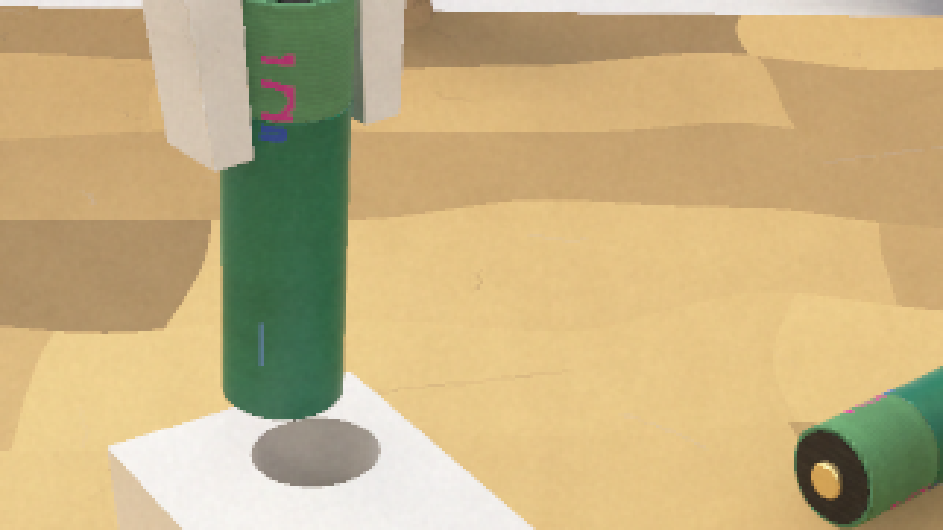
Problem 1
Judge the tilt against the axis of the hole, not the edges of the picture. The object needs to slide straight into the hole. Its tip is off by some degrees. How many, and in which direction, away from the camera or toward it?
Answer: 2 degrees, away from the camera.

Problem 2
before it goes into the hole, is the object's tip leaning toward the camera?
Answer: no

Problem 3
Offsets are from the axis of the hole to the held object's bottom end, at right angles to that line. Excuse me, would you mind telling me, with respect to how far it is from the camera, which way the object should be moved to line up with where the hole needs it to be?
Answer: Nearer the camera

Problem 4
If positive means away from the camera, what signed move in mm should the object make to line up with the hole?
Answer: -5 mm

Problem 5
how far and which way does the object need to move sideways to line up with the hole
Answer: 3 mm right

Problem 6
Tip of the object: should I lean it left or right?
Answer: Right.

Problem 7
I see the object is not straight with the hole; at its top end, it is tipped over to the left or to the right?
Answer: It is tipped to the right.

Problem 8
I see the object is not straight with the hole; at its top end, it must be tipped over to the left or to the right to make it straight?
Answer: It must be tipped to the left.
